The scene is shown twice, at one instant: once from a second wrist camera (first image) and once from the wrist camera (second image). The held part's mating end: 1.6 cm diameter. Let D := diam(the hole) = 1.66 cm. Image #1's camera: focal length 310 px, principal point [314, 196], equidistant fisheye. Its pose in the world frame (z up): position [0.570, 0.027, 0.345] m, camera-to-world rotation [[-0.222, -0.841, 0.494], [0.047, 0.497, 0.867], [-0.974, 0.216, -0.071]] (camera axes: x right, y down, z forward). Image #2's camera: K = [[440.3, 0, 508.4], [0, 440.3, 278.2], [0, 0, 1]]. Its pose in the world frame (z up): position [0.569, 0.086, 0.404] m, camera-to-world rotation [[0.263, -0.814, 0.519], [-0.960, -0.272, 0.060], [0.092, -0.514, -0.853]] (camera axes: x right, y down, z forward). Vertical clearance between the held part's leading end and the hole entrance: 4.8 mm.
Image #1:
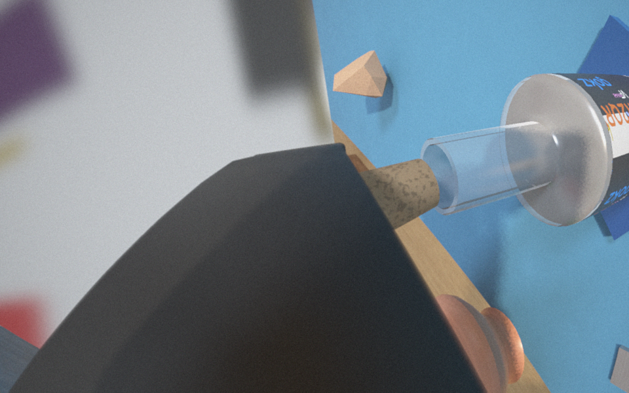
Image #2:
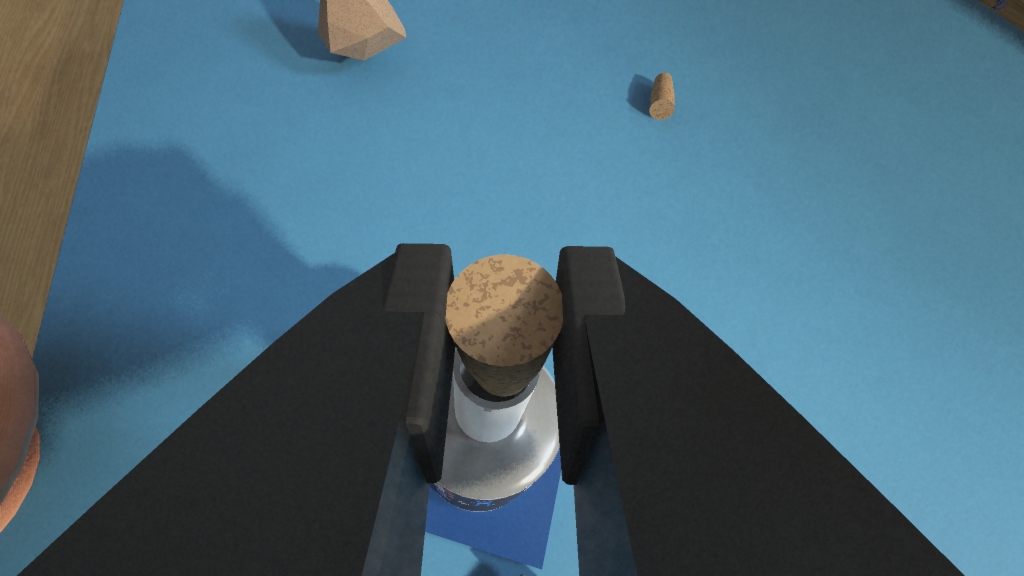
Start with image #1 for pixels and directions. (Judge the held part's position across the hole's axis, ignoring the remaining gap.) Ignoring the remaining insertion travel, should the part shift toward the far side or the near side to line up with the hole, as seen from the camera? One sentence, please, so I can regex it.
It should shift toward the far side.
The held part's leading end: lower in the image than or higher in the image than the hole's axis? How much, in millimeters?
0.8 mm lower
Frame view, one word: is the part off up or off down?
down
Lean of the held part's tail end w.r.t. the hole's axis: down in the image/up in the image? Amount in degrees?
7.4 degrees down
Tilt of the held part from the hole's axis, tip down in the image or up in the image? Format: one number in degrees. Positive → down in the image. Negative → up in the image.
-7.4
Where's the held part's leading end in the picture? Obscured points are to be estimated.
[425, 183]
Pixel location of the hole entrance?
[437, 177]
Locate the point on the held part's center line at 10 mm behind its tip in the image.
[388, 197]
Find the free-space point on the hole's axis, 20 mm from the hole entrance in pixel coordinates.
[362, 194]
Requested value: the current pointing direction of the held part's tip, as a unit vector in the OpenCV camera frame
[0.94, -0.34, 0.09]
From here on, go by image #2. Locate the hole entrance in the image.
[496, 365]
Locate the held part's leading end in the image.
[503, 367]
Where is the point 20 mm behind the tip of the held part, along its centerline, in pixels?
[504, 339]
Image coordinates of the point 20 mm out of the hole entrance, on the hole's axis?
[504, 327]
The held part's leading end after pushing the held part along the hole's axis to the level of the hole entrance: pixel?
[501, 374]
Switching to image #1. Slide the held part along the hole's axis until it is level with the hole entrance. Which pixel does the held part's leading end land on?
[442, 179]
